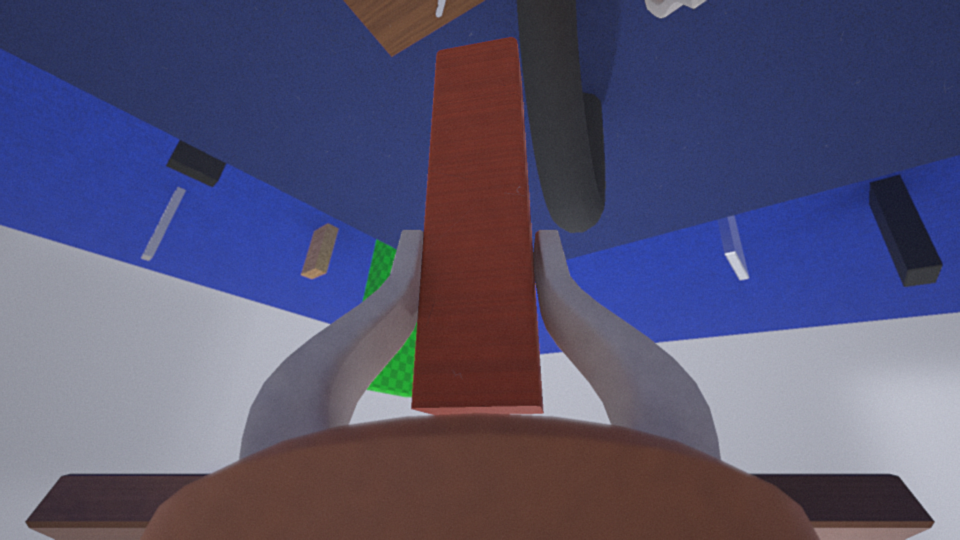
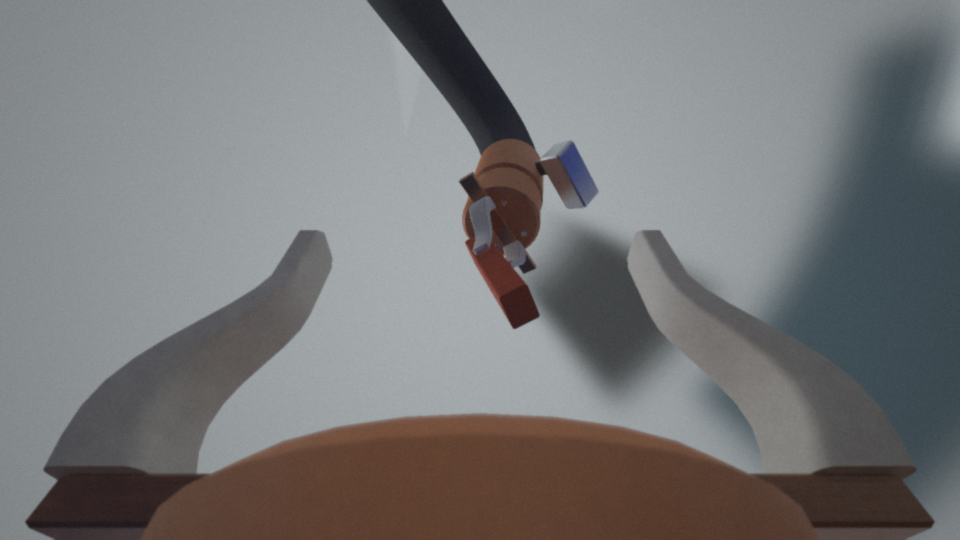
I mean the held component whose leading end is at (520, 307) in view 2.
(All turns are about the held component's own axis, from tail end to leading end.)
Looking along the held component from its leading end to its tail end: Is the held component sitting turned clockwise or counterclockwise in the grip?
clockwise
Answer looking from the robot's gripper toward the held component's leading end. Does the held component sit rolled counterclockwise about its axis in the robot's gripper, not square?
yes
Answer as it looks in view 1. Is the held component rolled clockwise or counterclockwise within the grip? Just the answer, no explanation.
counterclockwise
